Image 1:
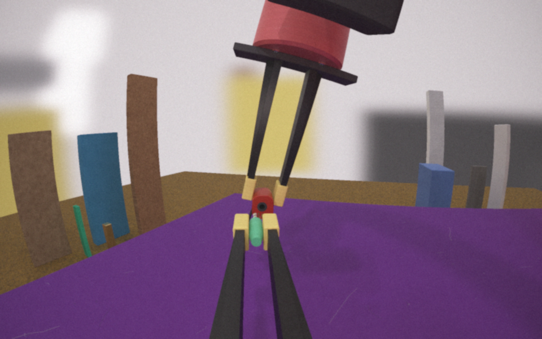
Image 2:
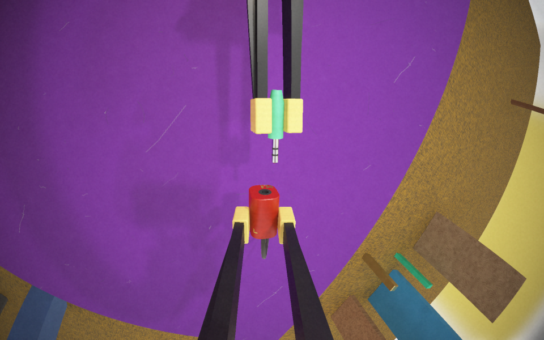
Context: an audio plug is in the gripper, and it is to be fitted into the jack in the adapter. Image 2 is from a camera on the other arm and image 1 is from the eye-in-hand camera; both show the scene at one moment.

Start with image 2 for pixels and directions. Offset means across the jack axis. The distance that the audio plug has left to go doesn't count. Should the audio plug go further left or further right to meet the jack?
left
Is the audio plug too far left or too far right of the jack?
right
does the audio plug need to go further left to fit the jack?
yes
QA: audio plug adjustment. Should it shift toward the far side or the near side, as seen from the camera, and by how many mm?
Near side, 1.6 mm
